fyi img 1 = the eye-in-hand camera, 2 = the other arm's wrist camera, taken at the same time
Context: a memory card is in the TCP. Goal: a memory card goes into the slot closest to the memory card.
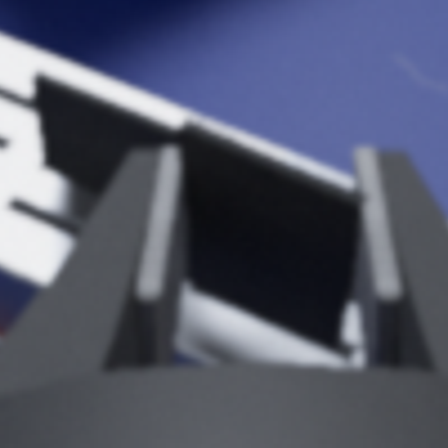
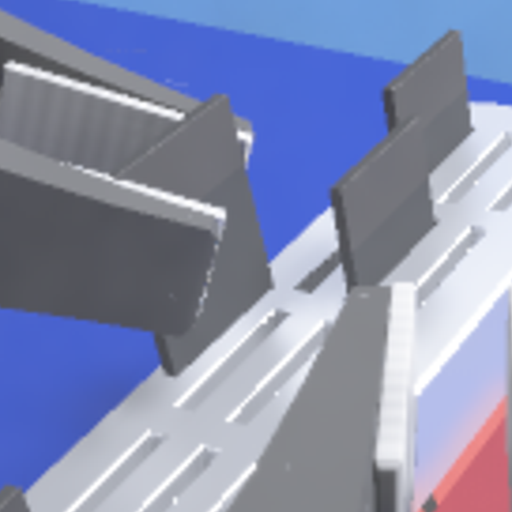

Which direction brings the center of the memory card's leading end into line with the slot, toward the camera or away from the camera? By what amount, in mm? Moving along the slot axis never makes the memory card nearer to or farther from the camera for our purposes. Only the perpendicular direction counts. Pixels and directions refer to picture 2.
Toward, 2 mm
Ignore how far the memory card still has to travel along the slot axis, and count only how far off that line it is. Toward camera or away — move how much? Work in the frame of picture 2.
2 mm toward the camera.
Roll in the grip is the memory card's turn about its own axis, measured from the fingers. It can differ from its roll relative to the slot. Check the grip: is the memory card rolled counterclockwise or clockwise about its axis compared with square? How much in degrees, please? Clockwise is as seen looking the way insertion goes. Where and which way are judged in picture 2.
Clockwise, 28°
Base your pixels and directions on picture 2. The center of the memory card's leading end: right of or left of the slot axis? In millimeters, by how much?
Left, 1 mm
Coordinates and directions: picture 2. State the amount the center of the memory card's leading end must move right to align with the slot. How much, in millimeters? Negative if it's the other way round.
1
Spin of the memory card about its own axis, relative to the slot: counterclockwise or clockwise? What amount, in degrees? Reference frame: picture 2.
Clockwise, 1°
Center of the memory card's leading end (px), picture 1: (259, 311)
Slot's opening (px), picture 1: (272, 317)
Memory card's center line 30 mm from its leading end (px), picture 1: (271, 170)
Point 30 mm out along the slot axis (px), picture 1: (287, 177)
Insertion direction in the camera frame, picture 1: [-0.06, 0.65, 0.76]
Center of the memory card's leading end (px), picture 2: (221, 330)
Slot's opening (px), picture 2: (235, 358)
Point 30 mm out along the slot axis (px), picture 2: (191, 176)
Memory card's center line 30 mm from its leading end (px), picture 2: (171, 145)
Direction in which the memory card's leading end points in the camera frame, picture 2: [0.13, 0.82, 0.55]
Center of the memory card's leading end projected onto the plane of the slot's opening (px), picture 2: (226, 351)
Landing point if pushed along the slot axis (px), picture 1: (258, 326)
